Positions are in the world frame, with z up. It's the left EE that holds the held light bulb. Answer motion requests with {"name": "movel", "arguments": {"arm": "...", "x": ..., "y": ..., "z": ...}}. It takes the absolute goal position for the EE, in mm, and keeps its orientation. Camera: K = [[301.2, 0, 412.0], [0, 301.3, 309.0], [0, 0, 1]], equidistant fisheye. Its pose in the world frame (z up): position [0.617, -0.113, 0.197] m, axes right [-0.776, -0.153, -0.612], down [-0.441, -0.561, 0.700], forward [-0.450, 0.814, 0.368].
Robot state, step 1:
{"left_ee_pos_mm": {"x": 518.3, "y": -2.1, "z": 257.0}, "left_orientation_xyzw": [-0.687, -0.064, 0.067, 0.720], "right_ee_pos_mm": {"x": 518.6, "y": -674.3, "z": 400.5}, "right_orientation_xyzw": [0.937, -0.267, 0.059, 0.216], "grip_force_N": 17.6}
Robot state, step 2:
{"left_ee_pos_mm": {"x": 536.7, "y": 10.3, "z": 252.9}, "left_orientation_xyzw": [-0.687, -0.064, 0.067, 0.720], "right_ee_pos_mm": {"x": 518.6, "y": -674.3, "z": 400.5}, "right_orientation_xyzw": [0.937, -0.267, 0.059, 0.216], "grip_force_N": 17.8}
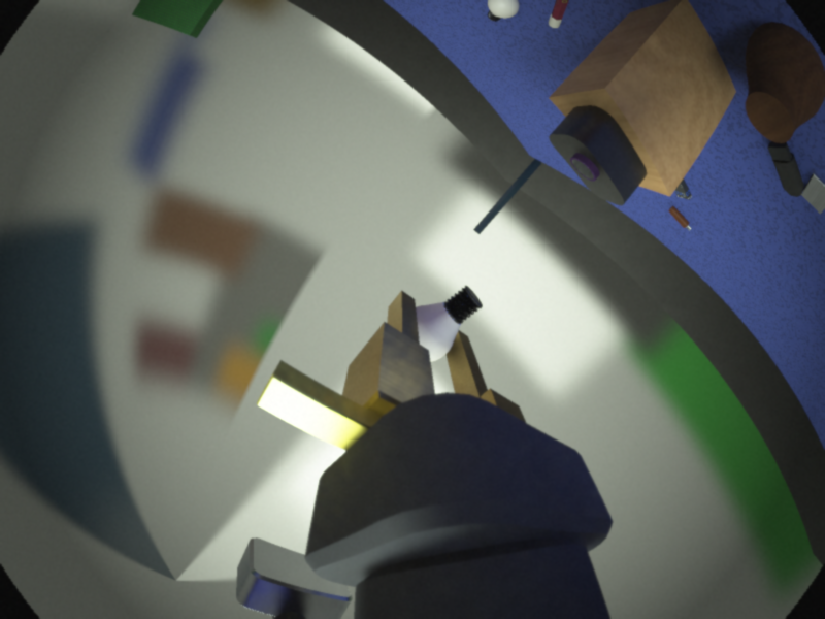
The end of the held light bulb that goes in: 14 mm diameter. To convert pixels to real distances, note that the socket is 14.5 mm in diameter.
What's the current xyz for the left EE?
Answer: {"x": 536.7, "y": 10.3, "z": 252.9}
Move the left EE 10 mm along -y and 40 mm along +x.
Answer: {"name": "movel", "arguments": {"arm": "left", "x": 576.7, "y": 0.3, "z": 252.9}}
